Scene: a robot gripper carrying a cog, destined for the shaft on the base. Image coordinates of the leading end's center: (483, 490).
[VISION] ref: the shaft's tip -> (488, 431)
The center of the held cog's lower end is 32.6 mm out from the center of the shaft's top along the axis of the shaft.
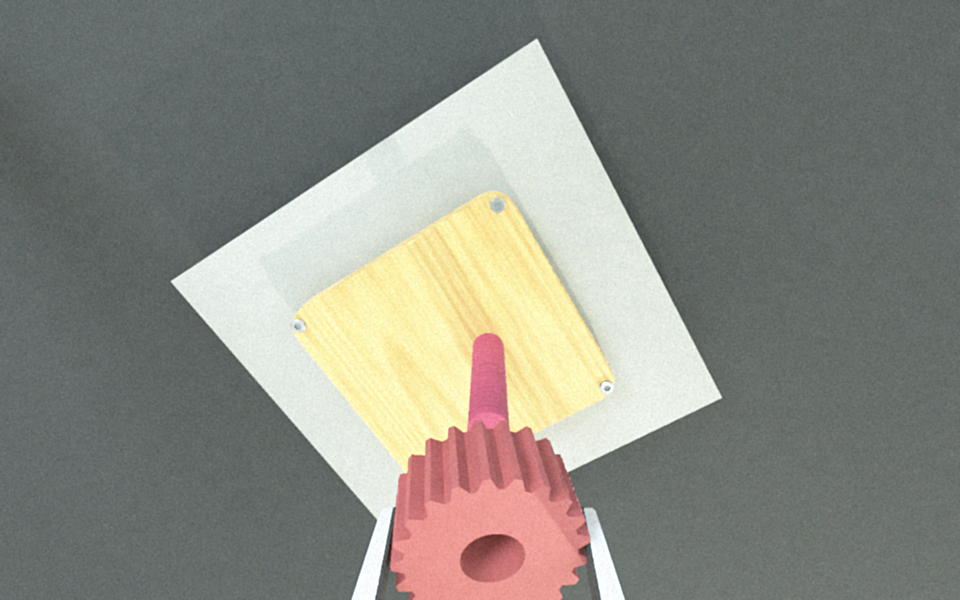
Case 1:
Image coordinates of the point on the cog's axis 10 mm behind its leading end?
(487, 522)

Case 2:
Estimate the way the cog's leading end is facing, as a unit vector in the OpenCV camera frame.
[-0.11, -0.36, 0.93]

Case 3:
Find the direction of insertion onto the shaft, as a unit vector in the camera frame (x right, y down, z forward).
[0.00, -0.33, 0.94]

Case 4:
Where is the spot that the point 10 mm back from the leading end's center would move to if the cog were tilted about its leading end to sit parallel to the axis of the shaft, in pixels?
(482, 521)

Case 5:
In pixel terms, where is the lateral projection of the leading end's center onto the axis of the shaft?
(488, 507)

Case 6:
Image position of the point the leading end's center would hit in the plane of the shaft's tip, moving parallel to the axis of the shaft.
(484, 417)

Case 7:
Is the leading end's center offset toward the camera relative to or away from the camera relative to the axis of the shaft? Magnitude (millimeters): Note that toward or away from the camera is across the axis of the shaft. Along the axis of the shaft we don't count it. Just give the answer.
Toward, 5 mm

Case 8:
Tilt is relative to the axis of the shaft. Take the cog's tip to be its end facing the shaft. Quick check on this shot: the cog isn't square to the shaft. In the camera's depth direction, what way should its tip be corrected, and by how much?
Away from the camera, 2°

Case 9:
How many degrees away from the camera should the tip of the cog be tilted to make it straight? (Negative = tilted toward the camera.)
2°

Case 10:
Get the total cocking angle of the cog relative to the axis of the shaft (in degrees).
7 deg
